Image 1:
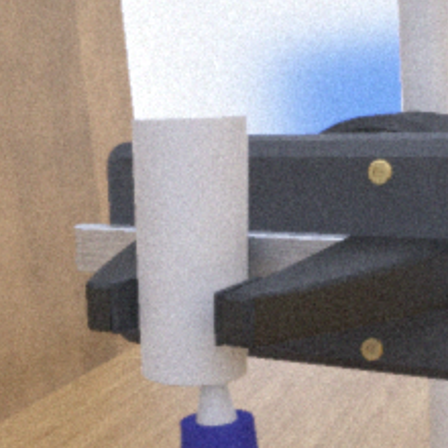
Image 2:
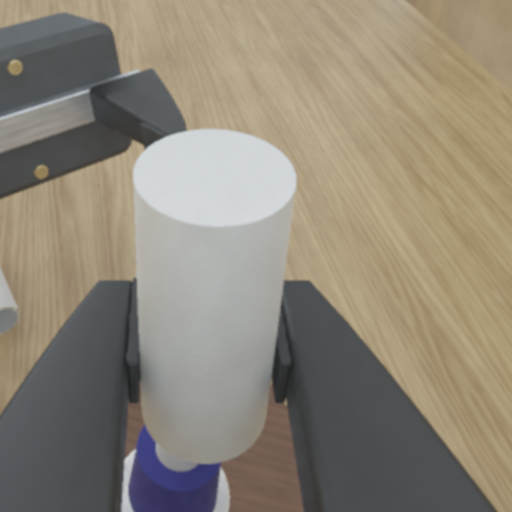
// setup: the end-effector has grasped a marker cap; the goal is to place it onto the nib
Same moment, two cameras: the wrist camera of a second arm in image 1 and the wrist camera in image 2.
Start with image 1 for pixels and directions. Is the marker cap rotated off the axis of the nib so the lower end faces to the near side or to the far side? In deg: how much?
3° to the far side
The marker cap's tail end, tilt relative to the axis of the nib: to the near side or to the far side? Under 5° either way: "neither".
neither
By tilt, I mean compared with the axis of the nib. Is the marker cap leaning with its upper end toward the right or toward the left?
Its upper end is leaning toward the right.
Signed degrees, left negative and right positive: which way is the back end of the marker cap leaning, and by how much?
+4°
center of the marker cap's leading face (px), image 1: (194, 371)
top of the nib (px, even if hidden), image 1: (212, 377)
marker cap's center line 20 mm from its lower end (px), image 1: (192, 266)
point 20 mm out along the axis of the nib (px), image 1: (202, 271)
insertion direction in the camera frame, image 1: [0.11, 0.95, 0.28]
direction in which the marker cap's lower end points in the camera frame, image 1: [0.03, 0.94, 0.33]
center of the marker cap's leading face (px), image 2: (203, 404)
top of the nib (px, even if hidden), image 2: (184, 417)
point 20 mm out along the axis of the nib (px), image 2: (198, 332)
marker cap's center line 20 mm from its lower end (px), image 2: (207, 318)
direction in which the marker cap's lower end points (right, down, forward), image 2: [-0.01, 0.84, 0.54]
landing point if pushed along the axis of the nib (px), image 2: (202, 409)
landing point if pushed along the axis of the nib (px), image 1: (195, 378)
